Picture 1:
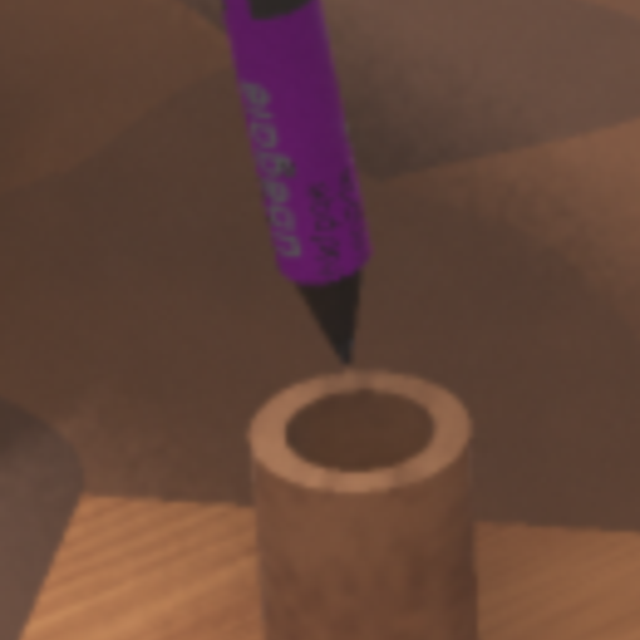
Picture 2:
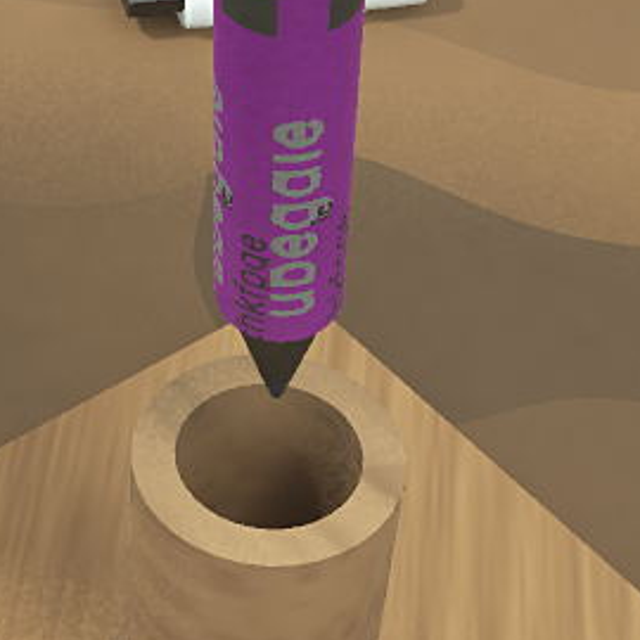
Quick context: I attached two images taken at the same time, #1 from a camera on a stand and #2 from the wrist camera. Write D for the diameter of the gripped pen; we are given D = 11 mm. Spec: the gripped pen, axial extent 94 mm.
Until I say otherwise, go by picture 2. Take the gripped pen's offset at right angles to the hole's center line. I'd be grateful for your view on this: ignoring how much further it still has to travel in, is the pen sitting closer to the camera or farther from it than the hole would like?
closer
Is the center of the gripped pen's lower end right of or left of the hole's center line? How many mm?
Right, 0.1 mm
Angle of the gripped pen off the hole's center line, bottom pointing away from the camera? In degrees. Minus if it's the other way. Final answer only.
7
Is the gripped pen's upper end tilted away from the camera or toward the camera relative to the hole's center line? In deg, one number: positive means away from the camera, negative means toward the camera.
-7
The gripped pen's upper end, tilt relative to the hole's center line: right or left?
Left
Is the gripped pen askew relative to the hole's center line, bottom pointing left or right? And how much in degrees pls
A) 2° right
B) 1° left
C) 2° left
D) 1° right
A
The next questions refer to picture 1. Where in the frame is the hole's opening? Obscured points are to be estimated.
[359, 430]
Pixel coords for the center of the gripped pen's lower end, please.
[346, 362]
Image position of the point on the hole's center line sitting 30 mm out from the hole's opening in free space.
[348, 210]
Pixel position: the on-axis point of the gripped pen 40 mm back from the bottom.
[285, 71]
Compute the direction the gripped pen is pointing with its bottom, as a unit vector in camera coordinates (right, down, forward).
[0.16, 0.81, 0.56]
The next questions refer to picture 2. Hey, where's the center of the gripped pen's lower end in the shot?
[276, 393]
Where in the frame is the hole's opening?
[269, 454]
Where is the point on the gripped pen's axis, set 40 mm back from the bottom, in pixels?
[286, 84]
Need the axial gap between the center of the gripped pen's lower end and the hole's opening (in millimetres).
10.1 mm
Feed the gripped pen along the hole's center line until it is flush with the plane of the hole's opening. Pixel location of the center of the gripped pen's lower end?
[269, 465]
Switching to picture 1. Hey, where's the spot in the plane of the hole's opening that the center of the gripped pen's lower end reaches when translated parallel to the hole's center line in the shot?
[350, 435]
